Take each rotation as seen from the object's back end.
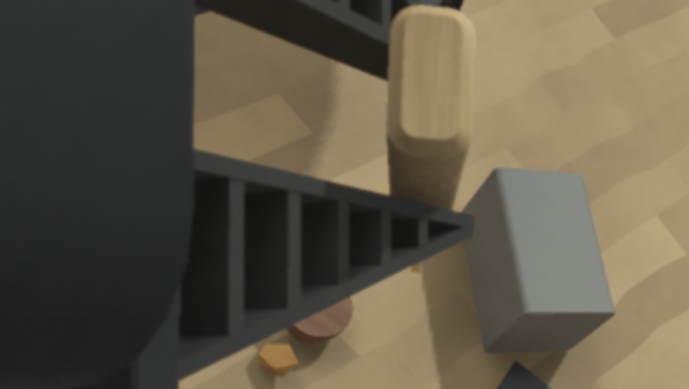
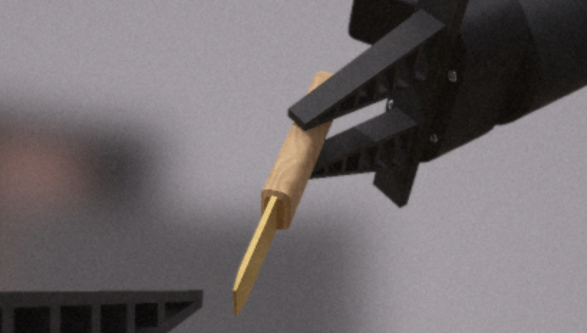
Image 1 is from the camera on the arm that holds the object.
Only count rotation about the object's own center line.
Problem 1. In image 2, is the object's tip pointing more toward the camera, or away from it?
toward
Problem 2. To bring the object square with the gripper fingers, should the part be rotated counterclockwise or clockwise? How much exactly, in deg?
counterclockwise, 2°
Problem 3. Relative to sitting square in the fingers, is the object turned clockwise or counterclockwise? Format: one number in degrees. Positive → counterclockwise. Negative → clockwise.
-2
